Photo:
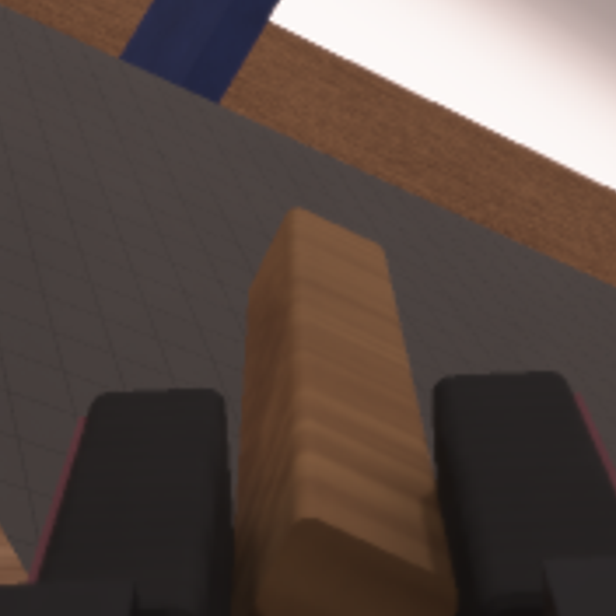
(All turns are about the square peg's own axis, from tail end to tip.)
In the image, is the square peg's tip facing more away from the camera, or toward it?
Away
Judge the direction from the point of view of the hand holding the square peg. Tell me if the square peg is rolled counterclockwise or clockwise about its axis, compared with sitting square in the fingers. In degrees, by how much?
28.8° clockwise
